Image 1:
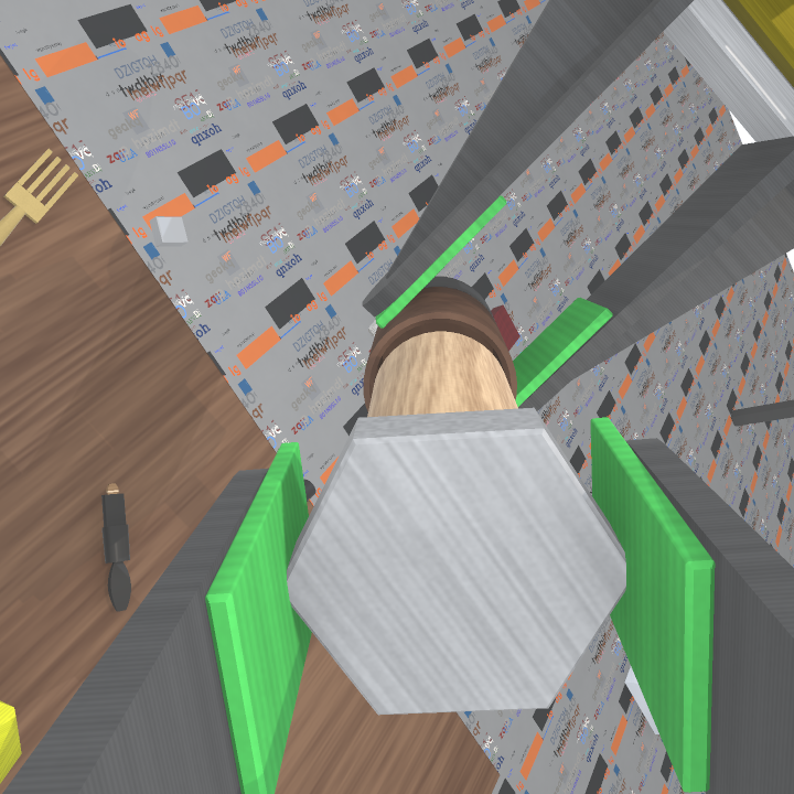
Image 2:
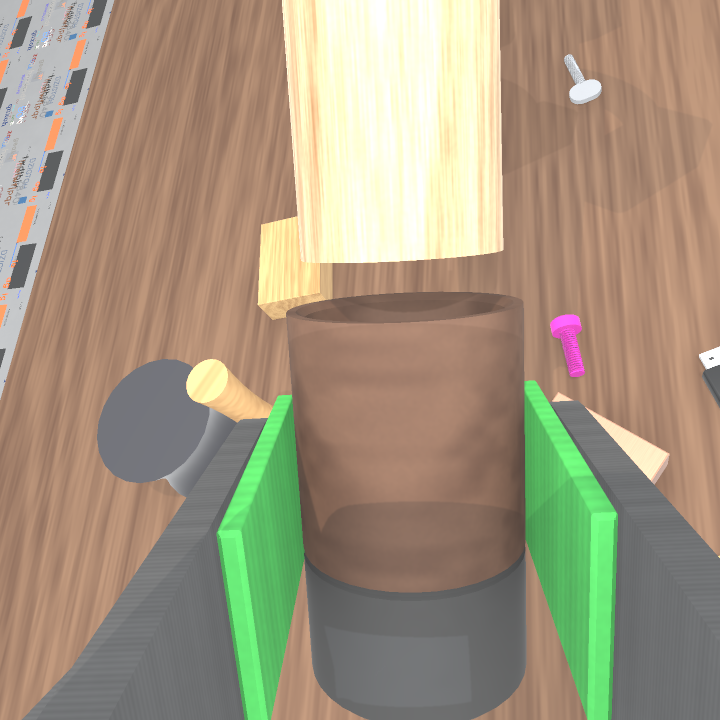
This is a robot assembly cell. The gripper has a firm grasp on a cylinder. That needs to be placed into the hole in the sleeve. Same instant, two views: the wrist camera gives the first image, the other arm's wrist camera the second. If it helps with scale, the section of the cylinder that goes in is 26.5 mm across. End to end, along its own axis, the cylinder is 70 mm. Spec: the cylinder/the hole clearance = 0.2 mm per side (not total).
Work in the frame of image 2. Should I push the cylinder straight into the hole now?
Yes. It's lined up and straight, so slide it straight in.
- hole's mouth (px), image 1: (439, 388)
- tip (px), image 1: (440, 397)
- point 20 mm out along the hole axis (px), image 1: (441, 419)
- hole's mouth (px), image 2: (403, 305)
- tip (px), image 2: (401, 254)
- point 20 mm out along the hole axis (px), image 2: (397, 150)
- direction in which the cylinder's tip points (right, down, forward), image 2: [0.06, 0.98, 0.20]
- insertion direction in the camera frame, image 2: [0.05, 0.98, 0.20]
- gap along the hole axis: 6.8 mm
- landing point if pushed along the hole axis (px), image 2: (403, 305)
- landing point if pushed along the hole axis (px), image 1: (439, 388)
